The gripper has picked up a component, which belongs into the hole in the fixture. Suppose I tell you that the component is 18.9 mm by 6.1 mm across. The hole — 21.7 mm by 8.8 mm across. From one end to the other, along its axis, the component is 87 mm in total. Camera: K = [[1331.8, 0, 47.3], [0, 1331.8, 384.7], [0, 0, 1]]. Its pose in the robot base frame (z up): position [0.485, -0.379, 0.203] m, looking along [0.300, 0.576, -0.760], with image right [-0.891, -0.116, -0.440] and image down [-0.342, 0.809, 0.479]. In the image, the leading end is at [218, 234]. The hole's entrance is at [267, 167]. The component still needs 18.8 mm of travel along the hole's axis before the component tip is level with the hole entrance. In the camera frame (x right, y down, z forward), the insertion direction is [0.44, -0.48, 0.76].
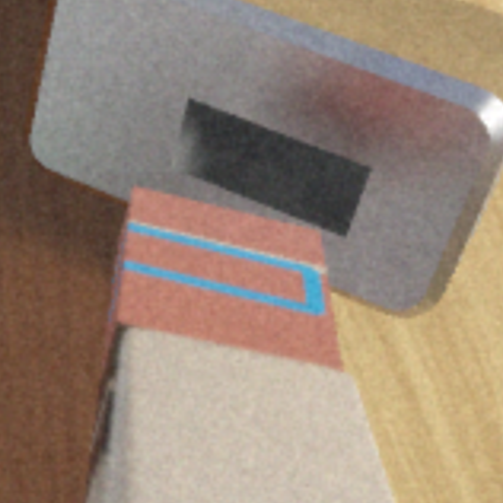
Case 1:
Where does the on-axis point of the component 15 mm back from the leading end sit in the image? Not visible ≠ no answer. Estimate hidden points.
[219, 304]

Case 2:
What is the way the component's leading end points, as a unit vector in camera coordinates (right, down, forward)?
[0.10, -0.52, 0.85]

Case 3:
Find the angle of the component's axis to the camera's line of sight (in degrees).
25

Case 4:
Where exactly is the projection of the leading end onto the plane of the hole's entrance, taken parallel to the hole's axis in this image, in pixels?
[276, 167]

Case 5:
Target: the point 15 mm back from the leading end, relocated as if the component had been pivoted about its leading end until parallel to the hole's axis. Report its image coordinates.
[161, 299]

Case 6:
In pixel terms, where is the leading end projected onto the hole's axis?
[208, 234]

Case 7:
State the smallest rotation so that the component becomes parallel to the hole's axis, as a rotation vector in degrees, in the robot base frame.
[-3, 20, 0]

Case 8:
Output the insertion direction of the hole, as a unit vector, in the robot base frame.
[0.00, 0.00, -1.00]

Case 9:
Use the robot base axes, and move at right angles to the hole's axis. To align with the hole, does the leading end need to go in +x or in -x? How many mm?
1 mm +x

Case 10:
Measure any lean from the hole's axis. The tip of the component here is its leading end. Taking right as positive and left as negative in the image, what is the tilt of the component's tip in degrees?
-20°

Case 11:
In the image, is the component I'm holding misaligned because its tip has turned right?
No

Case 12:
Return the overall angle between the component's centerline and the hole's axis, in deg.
20
